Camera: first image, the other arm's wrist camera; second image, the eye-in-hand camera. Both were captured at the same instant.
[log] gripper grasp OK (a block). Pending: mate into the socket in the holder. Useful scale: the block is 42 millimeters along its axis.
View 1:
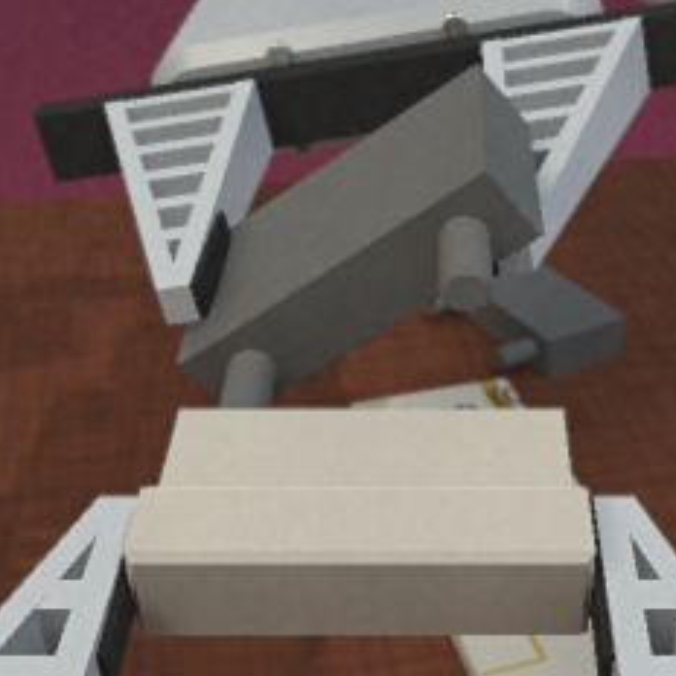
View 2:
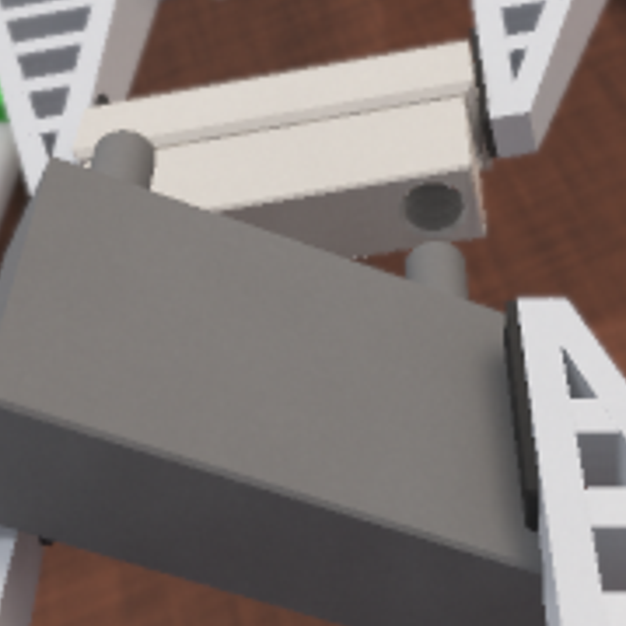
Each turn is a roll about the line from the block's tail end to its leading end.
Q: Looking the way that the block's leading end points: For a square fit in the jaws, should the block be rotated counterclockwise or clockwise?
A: Counterclockwise
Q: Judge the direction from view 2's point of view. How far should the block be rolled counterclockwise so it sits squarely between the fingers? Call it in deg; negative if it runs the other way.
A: 27
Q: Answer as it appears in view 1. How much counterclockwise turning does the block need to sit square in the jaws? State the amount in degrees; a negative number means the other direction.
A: -27
